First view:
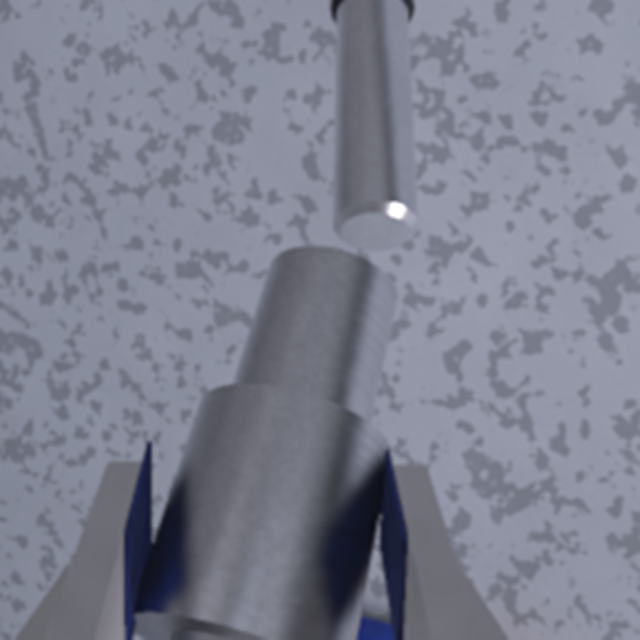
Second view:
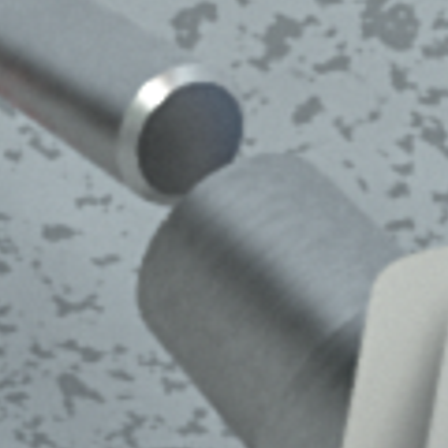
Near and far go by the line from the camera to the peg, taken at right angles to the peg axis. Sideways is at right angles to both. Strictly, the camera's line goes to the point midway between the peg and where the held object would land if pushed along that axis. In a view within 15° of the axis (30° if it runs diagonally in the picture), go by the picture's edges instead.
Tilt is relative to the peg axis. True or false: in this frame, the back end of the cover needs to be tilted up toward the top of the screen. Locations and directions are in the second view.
True
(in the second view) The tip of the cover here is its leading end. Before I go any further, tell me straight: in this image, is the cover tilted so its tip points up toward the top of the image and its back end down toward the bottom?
Yes
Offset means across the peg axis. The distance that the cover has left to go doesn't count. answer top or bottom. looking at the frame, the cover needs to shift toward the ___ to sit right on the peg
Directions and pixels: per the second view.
top
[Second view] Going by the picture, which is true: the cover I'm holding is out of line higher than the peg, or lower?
lower
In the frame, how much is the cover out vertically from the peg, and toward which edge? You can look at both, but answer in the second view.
5.2 mm, toward the bottom edge
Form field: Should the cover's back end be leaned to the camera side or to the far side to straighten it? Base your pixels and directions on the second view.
The back end should be leaned 8° to the camera side.
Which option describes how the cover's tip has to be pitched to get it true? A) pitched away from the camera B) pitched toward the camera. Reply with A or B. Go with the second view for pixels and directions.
A
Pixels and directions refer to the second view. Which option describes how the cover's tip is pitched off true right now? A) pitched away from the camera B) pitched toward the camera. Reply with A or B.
B
